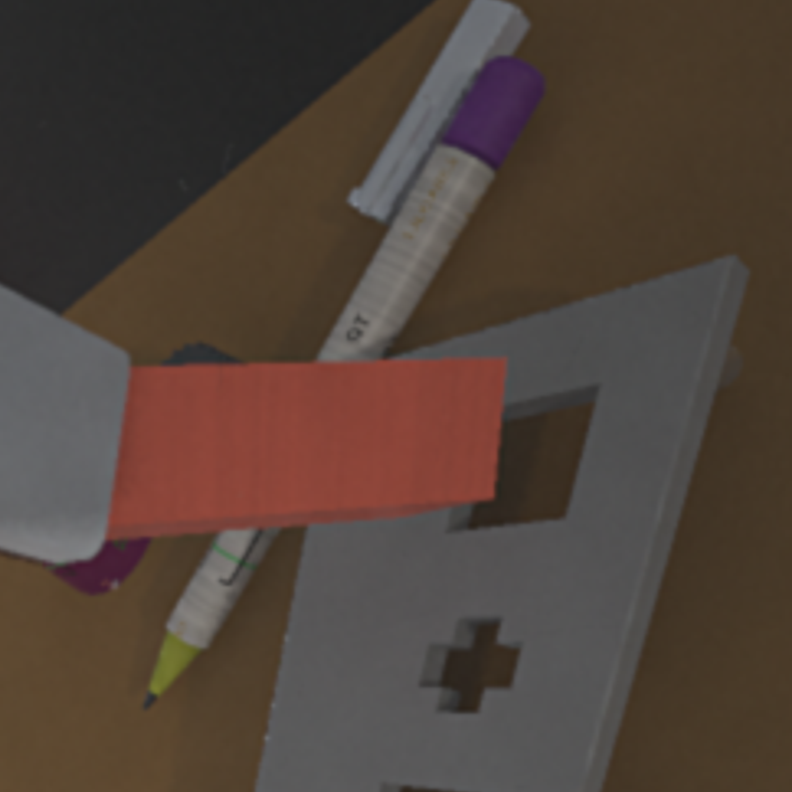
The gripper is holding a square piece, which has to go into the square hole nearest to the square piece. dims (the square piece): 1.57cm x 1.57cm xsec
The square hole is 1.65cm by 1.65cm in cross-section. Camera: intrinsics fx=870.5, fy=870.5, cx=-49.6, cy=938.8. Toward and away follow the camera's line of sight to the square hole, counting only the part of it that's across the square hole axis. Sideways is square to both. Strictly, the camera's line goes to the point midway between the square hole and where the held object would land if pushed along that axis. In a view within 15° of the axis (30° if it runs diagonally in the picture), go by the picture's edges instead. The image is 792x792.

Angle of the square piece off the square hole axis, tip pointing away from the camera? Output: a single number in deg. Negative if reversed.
-7
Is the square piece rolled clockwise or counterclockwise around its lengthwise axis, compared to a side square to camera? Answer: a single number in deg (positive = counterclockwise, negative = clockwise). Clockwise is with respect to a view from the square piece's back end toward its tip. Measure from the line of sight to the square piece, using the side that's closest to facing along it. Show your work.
Across its tip, its midline runs from (444, 508) to (455, 377)
Square to the camera, that would run from (437, 509) to (463, 374)
So it's rolled about 10° counterclockwise
=> 10
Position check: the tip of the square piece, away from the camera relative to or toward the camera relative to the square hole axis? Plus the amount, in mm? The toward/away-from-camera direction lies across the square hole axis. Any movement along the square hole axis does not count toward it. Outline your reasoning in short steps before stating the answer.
Tip at (449, 444), square hole at (517, 463)
Gap along the axis ≈ 13.7 mm
Pushed straight in, it lands at (500, 471)
Its miss has a component of 9.6 px away from the camera
Scale that way ≈ 6.08 px/mm
Offset = 9.6 / 6.08 = 1.6 mm
=> Away, 1.6 mm
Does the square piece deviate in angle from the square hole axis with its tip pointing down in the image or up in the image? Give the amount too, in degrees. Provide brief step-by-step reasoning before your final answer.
Tip at (449, 444)
30 mm back along its center line: (255, 454)
If it were straight, that would be at (313, 371)
The difference has a component of 102.7 px down in the image
At about 10.12 px/mm, that's 102.7 / 10.12 = 10.1 mm
Its back end leans asin(10.1 / 30) = 20° that way, so its tip points up in the image
=> Up, 20°
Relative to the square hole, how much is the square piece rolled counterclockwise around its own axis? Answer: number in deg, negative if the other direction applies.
0
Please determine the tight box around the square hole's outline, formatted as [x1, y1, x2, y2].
[445, 383, 601, 533]
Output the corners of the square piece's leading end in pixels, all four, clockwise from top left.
(409, 394), (506, 357), (493, 498), (401, 517)
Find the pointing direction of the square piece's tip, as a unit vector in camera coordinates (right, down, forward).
[0.96, -0.18, 0.24]
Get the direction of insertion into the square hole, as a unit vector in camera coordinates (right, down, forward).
[0.84, -0.03, 0.55]
